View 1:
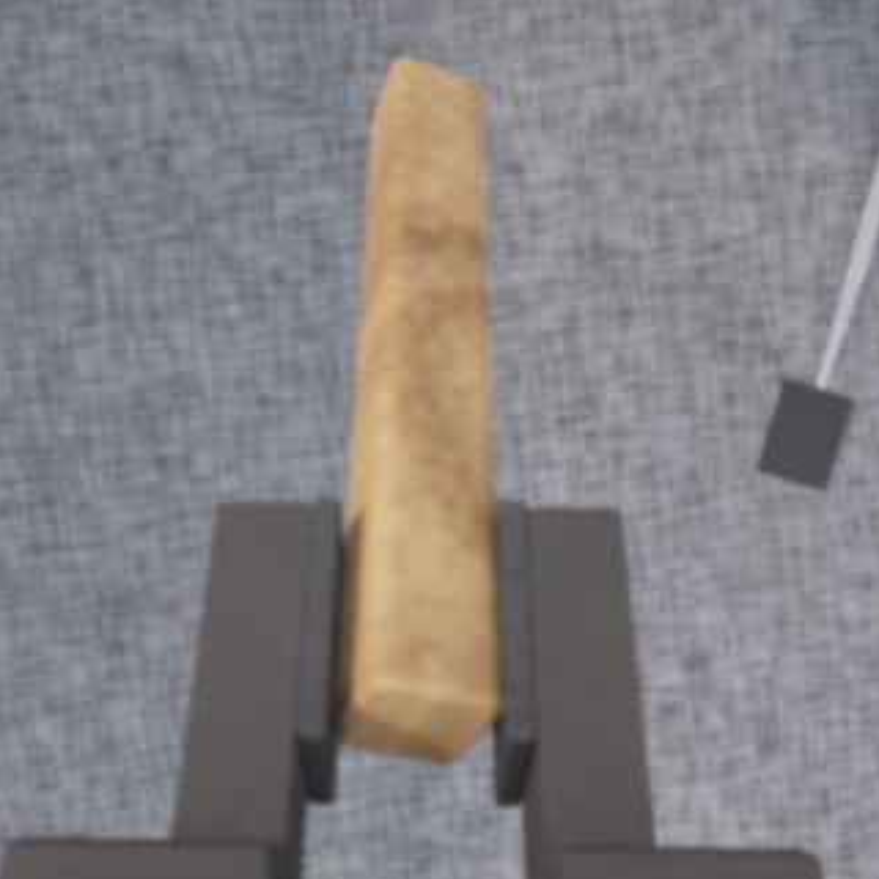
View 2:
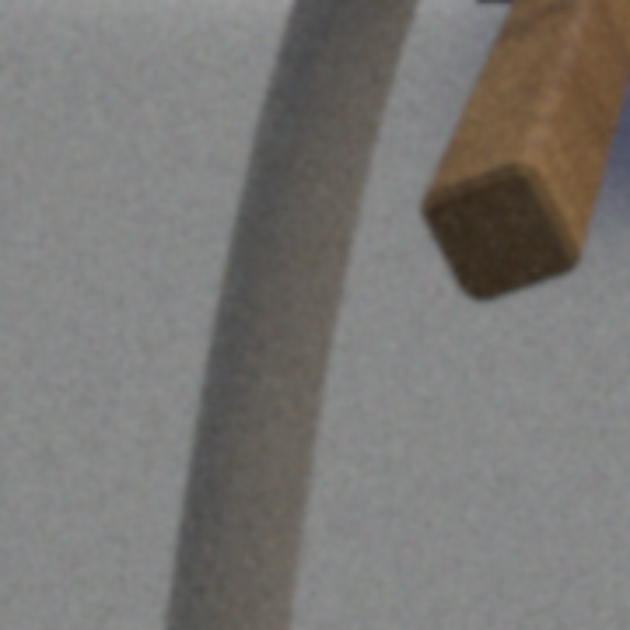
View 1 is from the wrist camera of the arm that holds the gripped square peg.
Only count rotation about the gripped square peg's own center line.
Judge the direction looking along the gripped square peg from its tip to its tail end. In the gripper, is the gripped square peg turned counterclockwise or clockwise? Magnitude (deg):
counterclockwise, 19°
